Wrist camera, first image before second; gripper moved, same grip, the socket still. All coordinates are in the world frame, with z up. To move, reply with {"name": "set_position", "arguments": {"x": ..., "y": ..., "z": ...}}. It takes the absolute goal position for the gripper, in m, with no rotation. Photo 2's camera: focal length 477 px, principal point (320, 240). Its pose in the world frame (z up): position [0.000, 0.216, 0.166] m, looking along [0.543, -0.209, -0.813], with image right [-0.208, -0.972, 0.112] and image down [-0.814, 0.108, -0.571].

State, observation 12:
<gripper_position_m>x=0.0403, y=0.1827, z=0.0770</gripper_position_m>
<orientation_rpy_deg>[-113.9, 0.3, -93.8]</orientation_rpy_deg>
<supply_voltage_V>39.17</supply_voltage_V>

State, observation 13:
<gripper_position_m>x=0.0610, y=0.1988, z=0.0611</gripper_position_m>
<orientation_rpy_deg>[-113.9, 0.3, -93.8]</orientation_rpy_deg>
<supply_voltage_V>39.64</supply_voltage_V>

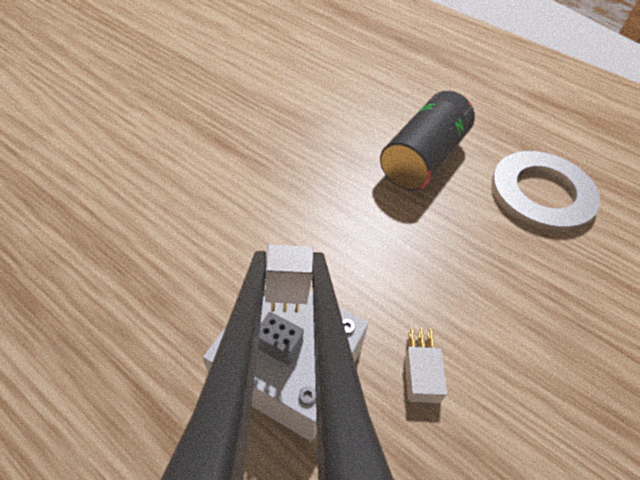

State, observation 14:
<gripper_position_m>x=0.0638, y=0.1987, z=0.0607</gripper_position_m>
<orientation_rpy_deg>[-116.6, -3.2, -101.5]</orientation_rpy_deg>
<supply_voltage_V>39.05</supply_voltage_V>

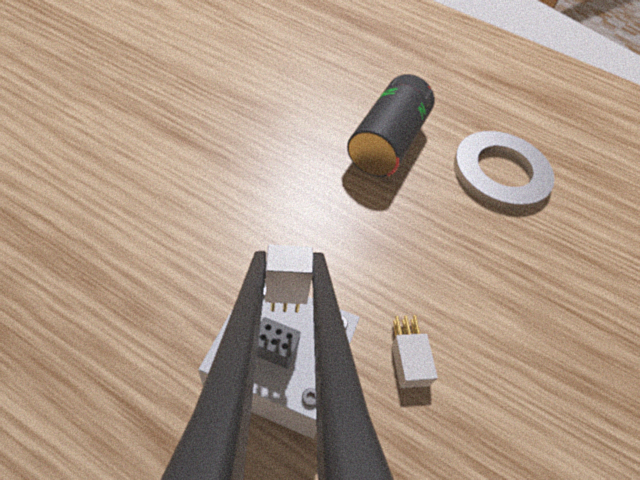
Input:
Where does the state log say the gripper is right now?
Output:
x=0.0638, y=0.1987, z=0.0607
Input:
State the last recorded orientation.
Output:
[-116.6, -3.2, -101.5]
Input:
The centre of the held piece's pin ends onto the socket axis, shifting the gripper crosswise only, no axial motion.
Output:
{"name": "set_position", "arguments": {"x": 0.0585, "y": 0.2017, "z": 0.0607}}
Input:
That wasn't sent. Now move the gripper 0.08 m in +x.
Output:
{"name": "set_position", "arguments": {"x": 0.1438, "y": 0.1987, "z": 0.0607}}
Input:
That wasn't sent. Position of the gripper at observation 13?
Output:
x=0.0610, y=0.1988, z=0.0611
